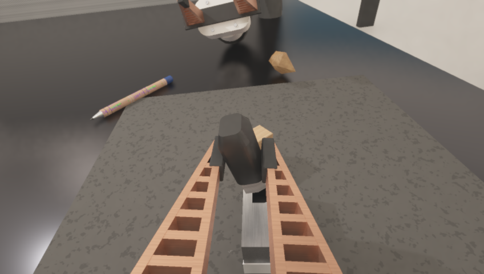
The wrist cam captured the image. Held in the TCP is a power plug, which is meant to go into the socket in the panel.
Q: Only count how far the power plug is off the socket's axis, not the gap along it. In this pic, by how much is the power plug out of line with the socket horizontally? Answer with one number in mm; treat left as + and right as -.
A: +3.4 mm
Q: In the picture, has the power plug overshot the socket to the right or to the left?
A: It has overshot to the left.
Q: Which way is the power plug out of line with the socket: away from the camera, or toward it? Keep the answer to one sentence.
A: It is out of line toward the camera.
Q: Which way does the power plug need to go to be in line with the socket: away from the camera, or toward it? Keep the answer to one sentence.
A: It needs to go away from the camera.
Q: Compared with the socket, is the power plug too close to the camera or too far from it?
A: Too close
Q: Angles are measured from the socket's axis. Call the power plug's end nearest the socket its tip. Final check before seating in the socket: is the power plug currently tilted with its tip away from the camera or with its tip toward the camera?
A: It is tilted with its tip 6° away from the camera.
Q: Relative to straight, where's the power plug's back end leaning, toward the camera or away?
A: It's leaning toward the camera.
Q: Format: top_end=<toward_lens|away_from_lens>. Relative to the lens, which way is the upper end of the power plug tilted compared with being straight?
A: top_end=toward_lens
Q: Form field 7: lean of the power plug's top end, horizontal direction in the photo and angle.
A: Left, 13°
